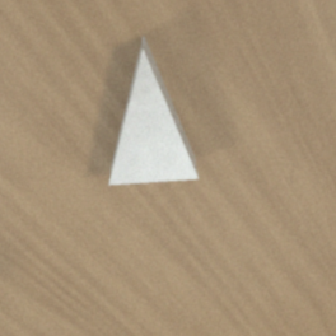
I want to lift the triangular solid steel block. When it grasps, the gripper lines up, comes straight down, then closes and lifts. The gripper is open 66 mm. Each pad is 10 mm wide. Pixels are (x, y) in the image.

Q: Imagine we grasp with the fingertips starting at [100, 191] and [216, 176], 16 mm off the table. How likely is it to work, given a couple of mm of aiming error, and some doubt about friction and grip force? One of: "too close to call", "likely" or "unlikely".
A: unlikely
